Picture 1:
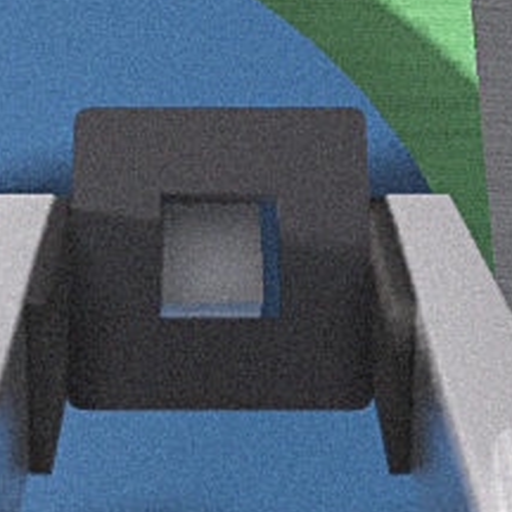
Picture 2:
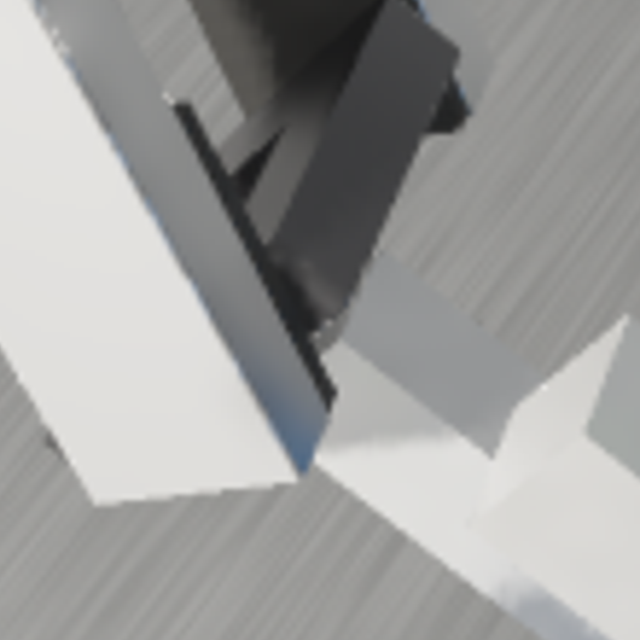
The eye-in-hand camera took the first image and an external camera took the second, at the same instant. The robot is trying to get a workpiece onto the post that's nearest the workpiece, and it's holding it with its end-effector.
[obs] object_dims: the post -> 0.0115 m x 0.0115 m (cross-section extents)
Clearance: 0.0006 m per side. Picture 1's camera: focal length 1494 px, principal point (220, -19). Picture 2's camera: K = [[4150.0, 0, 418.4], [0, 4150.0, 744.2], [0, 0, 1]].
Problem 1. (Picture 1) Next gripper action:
Turn the workpiece 2.0° anticlockwise, as seen from its back end. Shift the workpiece 1 mm to the left and 2 mm toward the top of the picture. Then slide it straight on.
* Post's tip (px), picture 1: (210, 251)
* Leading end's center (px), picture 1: (220, 261)
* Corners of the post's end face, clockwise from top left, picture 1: (158, 202), (259, 199), (263, 301), (161, 305)
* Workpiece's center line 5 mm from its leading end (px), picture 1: (220, 256)
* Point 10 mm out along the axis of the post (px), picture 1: (209, 239)
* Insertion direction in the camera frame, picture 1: [0.00, 0.30, 0.95]
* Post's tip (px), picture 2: (318, 331)
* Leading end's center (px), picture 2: (290, 275)
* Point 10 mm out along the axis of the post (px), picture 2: (217, 251)
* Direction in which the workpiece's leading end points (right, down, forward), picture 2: [0.76, 0.57, 0.30]
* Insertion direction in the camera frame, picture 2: [0.76, 0.58, 0.28]
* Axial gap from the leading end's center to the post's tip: 4 mm
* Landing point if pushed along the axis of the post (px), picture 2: (334, 311)
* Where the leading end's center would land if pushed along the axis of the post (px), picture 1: (220, 266)
